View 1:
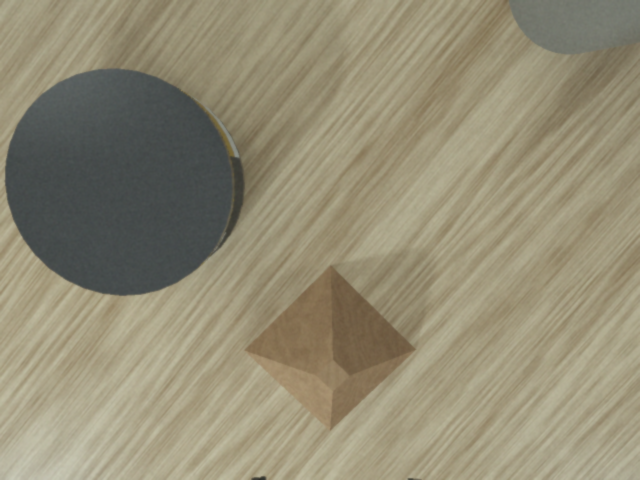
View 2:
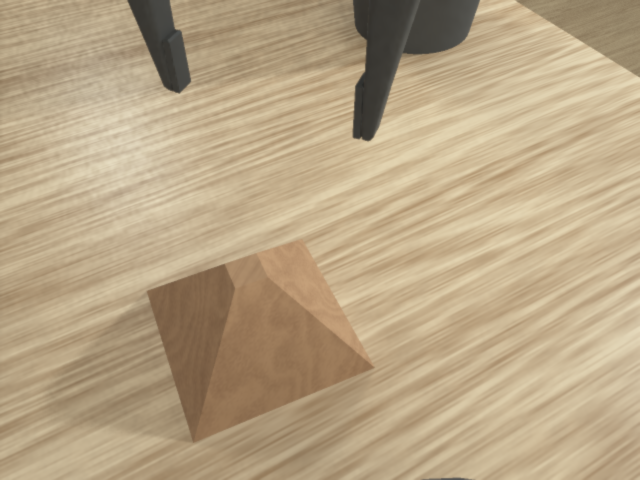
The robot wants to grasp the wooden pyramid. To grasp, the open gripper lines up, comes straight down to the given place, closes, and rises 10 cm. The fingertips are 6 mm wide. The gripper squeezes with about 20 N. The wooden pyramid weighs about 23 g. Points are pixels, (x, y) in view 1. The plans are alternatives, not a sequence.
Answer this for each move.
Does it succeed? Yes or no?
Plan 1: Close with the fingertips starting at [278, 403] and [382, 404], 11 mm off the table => No
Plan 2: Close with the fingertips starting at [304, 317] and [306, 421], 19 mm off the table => No
